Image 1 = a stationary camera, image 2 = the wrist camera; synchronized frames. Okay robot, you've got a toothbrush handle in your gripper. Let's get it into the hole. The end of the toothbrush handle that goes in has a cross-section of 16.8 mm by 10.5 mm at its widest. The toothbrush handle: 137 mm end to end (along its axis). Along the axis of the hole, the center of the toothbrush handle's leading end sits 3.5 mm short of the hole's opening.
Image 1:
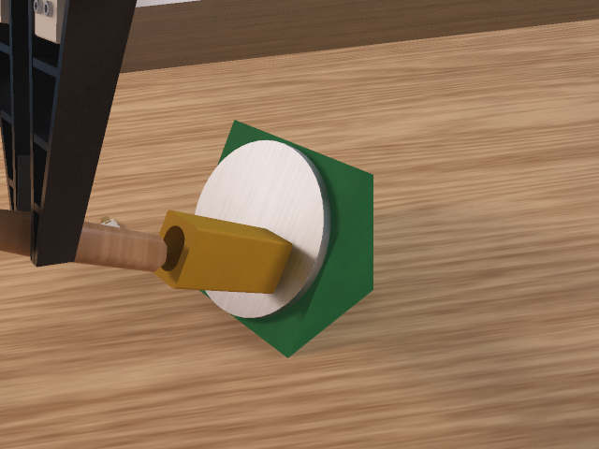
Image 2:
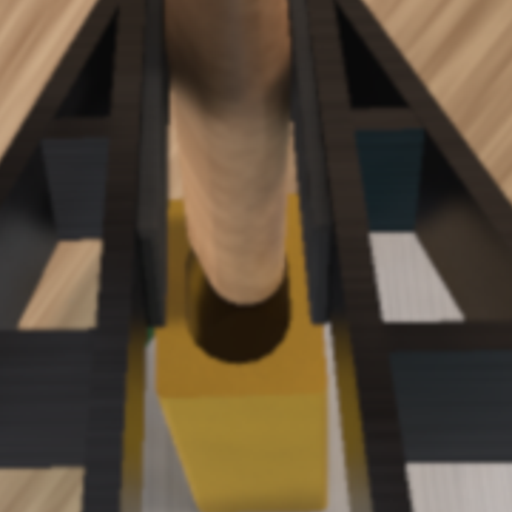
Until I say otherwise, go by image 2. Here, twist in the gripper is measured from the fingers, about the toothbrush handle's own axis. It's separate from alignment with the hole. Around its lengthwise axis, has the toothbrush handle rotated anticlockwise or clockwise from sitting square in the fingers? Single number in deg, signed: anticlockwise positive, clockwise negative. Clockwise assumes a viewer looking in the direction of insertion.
25
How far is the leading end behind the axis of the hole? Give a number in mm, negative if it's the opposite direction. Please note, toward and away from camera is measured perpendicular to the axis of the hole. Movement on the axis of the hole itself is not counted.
3.4
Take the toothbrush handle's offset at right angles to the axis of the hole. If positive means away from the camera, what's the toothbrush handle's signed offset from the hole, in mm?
+3.4 mm
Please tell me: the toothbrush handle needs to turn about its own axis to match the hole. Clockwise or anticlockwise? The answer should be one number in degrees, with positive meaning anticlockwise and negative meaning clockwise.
-25
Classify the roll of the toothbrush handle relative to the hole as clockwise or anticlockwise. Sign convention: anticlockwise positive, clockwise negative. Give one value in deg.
25
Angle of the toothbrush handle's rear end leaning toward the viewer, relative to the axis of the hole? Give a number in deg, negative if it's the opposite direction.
1
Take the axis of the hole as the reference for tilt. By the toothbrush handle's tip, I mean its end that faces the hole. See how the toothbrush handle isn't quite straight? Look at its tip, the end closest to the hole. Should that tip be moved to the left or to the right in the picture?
Right
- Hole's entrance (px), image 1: (171, 248)
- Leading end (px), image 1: (162, 254)
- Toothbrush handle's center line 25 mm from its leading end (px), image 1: (112, 246)
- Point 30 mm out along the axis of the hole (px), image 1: (112, 241)
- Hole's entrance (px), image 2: (237, 290)
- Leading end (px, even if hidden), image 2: (235, 258)
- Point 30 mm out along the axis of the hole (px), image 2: (222, 196)
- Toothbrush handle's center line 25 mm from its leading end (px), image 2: (232, 180)
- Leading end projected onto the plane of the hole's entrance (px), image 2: (236, 268)
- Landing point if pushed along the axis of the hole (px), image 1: (168, 255)
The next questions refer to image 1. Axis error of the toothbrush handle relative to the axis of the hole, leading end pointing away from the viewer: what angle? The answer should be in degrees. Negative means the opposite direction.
-2
